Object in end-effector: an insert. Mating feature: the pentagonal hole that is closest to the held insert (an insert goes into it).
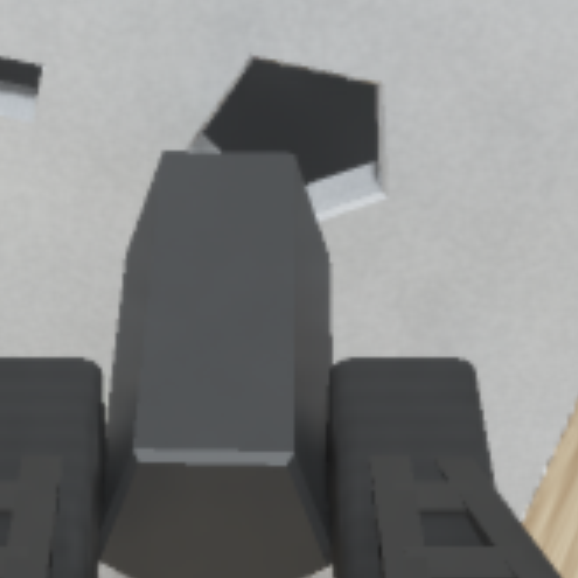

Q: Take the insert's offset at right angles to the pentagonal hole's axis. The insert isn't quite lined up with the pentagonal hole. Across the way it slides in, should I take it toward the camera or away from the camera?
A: toward

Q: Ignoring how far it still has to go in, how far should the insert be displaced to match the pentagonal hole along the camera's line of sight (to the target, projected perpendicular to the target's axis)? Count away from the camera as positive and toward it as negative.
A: -1.0 mm

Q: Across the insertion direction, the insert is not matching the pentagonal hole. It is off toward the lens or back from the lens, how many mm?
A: Back from the lens, 1.0 mm.

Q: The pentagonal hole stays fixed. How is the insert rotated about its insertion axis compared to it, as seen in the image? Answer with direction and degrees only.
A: counterclockwise 13 degrees

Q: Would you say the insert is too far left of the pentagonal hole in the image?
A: Yes
